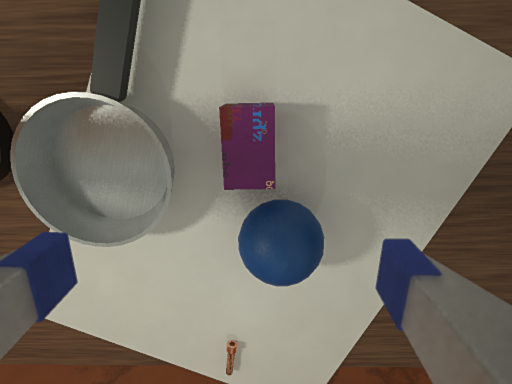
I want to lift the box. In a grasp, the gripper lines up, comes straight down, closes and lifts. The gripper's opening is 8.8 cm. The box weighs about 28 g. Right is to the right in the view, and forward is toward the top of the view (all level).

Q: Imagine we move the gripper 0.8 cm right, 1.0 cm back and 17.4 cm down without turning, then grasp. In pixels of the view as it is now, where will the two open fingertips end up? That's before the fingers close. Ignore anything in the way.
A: [205, 158] and [312, 159]

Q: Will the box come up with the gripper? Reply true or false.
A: true
